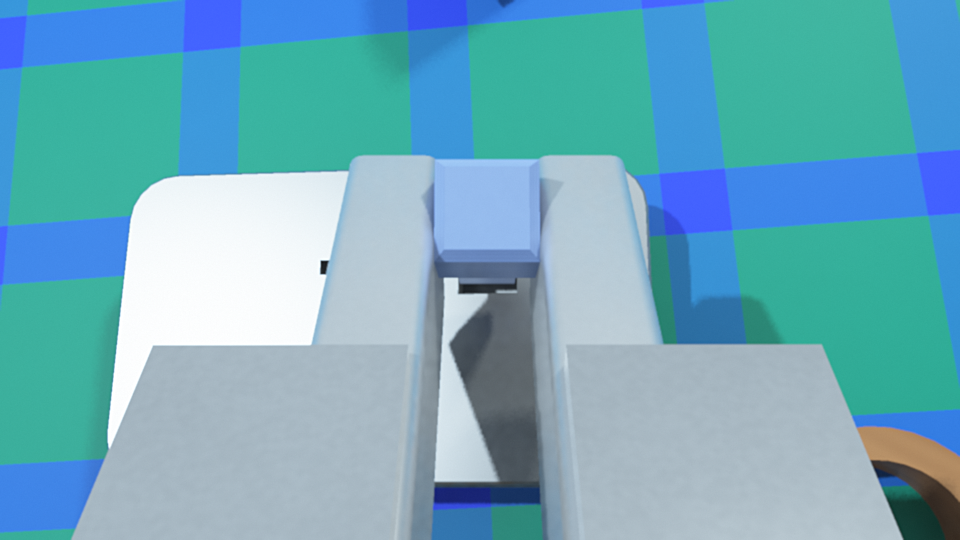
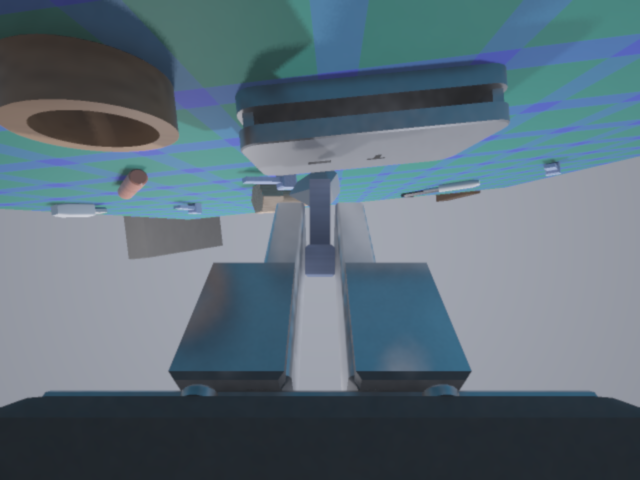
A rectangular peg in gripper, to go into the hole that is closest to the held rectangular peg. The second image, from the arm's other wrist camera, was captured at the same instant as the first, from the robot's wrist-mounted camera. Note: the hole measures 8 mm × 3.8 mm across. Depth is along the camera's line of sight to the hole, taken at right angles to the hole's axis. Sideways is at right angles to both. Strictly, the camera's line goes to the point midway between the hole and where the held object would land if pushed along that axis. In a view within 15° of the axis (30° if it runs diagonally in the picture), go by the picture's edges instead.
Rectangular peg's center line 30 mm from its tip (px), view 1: (487, 217)
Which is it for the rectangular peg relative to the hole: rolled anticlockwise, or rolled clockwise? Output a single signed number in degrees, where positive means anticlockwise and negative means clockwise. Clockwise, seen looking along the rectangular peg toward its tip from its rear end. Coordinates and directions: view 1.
0
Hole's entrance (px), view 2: (319, 162)
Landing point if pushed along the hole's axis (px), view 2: (318, 162)
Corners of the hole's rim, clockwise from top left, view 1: (458, 266), (516, 265), (516, 292), (458, 293)
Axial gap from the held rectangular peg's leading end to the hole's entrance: 6.1 mm
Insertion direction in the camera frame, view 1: [0.10, 0.25, 0.96]
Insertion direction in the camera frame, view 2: [-0.10, -0.99, -0.04]
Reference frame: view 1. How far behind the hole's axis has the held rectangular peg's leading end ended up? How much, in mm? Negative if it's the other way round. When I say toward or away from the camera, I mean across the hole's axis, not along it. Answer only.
-0.7
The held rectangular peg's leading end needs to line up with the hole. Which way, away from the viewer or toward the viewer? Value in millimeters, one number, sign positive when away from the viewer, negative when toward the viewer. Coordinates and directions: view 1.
0.7
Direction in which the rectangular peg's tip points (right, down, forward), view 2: [0.00, -1.00, 0.04]
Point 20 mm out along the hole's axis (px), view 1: (471, 237)
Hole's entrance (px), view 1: (487, 279)
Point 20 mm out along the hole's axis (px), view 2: (325, 219)
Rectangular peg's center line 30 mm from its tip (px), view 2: (319, 265)
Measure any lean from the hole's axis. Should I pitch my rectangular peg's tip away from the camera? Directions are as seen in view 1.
No.
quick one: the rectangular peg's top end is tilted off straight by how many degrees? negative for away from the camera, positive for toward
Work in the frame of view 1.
+6°
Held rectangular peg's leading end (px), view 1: (487, 272)
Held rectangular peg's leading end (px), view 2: (319, 179)
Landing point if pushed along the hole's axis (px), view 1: (491, 283)
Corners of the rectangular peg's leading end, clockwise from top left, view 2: (309, 178), (330, 178), (330, 180), (309, 180)
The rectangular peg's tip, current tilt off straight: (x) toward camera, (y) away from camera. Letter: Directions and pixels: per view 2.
y
